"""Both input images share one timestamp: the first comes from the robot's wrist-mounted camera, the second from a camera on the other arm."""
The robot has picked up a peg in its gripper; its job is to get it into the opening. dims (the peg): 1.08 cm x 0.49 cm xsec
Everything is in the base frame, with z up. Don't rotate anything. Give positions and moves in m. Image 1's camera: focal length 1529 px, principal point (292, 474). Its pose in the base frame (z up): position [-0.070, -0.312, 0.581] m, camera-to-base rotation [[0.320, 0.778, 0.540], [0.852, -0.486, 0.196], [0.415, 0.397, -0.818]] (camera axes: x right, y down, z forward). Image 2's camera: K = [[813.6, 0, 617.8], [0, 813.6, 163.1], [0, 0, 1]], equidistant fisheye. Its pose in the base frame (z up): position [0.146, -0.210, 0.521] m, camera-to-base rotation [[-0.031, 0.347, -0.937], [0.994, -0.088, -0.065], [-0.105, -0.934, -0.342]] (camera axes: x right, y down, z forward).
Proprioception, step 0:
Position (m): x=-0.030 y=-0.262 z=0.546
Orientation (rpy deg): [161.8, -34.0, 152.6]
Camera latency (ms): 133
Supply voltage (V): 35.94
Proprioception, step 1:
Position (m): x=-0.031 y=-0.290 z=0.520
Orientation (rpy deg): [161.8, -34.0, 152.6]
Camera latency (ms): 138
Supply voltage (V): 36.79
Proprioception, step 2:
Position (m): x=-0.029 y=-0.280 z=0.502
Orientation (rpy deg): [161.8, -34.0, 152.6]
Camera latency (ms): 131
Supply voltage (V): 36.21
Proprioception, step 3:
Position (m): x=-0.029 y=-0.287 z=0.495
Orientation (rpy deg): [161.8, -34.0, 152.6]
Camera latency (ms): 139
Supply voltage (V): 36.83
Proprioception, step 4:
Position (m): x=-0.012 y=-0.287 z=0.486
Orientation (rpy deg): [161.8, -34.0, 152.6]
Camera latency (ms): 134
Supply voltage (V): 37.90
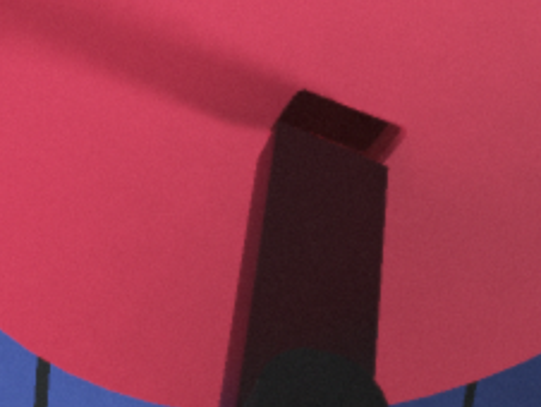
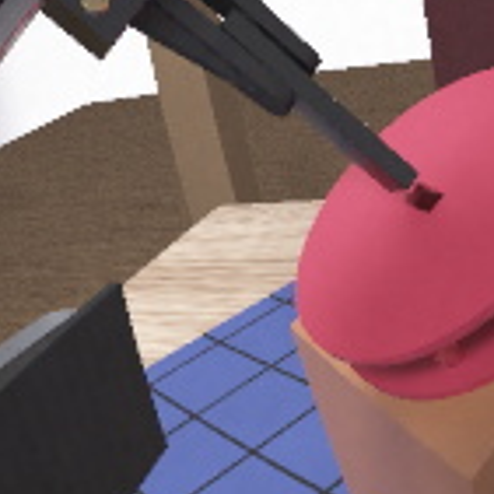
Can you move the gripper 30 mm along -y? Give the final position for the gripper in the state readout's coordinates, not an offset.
x=-0.012 y=-0.317 z=0.486
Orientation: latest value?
[161.8, -34.0, 152.6]
